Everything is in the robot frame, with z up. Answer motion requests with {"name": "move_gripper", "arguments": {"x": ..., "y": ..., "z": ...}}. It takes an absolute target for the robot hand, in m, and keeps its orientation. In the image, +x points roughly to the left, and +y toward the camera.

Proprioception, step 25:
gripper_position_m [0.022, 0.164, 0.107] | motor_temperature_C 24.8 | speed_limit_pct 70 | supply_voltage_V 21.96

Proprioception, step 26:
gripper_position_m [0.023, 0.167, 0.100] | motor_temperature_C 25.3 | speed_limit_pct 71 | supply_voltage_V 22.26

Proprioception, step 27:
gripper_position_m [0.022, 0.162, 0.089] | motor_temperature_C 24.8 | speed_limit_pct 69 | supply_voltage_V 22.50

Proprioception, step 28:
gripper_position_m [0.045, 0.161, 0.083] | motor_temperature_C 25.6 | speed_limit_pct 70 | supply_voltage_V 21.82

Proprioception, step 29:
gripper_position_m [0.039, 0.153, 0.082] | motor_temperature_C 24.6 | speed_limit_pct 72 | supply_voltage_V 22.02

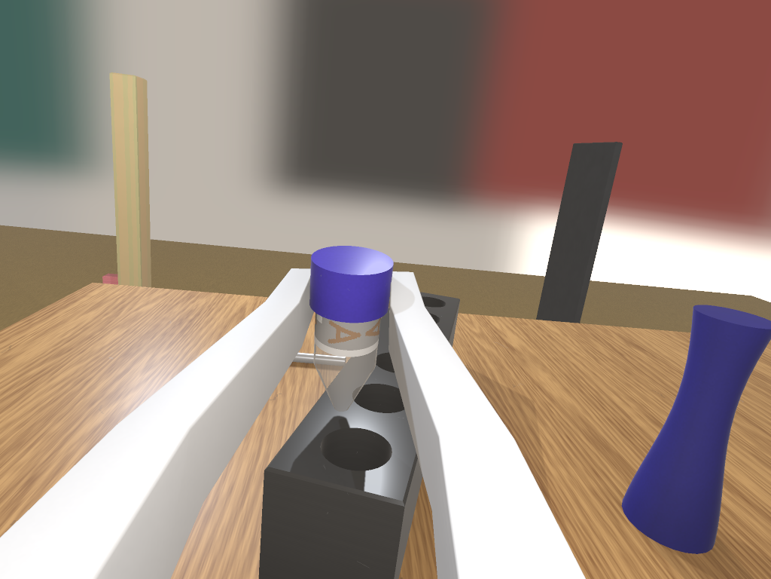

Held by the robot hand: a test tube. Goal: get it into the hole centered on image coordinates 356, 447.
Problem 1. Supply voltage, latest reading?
22.02 V
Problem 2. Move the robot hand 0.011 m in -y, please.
{"name": "move_gripper", "arguments": {"x": 0.039, "y": 0.142, "z": 0.082}}
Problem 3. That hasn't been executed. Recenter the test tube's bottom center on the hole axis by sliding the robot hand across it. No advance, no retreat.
{"name": "move_gripper", "arguments": {"x": 0.030, "y": 0.169, "z": 0.082}}
